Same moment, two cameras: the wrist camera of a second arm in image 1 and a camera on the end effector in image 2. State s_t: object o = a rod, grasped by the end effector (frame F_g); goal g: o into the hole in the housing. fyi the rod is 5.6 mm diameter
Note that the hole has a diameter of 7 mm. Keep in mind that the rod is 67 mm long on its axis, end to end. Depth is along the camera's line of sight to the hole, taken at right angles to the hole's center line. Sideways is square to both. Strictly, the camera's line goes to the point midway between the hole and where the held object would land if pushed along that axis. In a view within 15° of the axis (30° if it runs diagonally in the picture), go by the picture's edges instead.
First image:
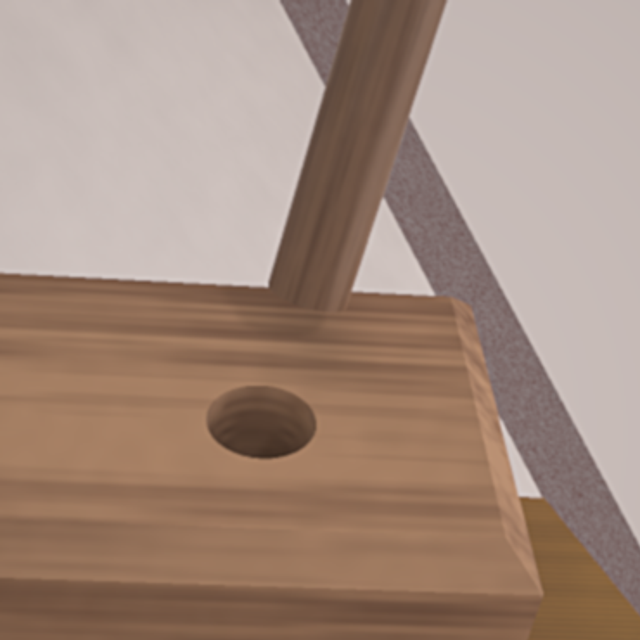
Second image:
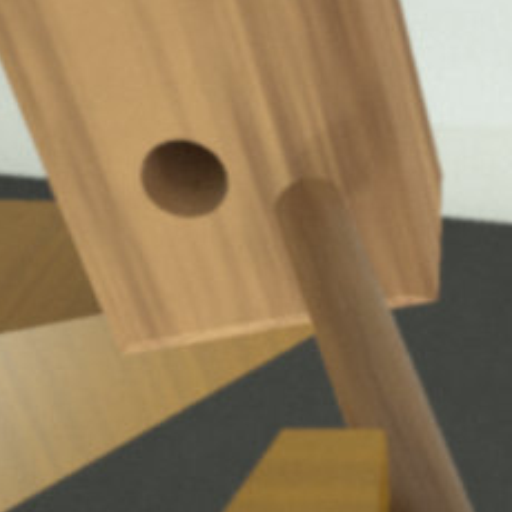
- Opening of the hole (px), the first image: (261, 420)
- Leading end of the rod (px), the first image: (307, 294)
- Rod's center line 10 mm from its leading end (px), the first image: (352, 150)
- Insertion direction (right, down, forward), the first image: [-0.08, 0.74, 0.67]
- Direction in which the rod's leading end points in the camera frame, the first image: [-0.28, 0.86, 0.43]
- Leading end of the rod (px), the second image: (309, 207)
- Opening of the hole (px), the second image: (184, 179)
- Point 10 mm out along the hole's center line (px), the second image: (161, 238)
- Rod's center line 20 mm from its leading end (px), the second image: (371, 371)
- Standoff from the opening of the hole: 3.0 mm
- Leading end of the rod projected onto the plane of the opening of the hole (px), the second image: (312, 190)
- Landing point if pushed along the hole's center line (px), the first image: (303, 329)
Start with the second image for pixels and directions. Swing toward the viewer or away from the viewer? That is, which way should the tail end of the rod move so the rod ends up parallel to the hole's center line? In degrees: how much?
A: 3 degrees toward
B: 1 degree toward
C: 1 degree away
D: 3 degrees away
A
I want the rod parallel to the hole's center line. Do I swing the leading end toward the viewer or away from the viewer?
Away
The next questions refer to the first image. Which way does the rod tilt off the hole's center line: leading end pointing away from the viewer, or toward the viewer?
Toward
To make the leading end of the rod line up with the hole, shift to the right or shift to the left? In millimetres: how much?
Left, 2.2 mm
